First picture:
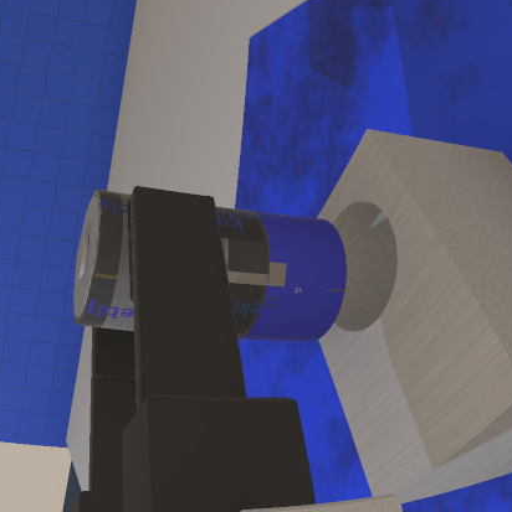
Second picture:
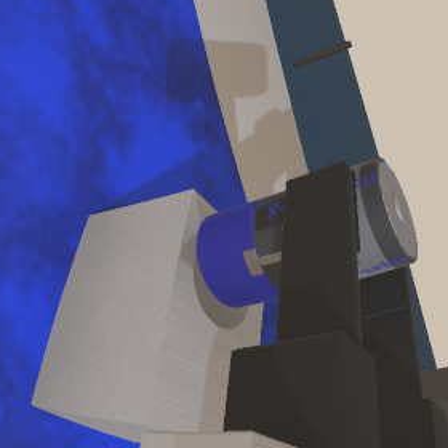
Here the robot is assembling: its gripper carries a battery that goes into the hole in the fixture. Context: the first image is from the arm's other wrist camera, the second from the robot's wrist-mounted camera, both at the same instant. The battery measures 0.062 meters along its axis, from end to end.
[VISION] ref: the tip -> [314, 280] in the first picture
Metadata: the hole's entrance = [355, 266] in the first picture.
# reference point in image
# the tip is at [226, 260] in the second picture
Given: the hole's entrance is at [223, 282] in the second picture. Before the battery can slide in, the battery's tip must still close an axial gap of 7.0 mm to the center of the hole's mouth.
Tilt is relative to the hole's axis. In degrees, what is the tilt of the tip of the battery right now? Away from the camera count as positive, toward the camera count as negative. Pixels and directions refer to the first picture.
-3°
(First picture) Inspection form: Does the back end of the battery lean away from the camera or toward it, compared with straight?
The back end leans 3° away from the camera.
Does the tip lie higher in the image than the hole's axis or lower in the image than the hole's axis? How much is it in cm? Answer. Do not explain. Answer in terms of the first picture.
Lower, 0.41 cm
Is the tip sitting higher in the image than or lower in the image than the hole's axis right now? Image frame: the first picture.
Lower
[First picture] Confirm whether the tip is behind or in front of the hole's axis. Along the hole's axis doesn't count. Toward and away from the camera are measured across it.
Behind
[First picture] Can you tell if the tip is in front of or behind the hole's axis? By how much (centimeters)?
Behind, 0.85 cm
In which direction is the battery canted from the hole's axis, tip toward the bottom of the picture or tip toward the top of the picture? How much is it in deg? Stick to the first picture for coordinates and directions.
Down, 1 degree
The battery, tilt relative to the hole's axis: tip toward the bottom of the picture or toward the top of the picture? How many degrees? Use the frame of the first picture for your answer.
Down, 1 degree
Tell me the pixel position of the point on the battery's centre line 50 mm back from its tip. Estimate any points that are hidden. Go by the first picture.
[130, 262]
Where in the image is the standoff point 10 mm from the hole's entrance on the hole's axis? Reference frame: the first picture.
[323, 264]
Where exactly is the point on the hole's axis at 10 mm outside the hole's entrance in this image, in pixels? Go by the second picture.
[247, 278]
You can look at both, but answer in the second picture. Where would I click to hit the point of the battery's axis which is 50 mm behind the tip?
[364, 220]
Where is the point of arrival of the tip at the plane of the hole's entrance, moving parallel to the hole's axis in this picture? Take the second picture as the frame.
[209, 263]
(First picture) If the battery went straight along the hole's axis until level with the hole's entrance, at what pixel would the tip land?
[335, 281]
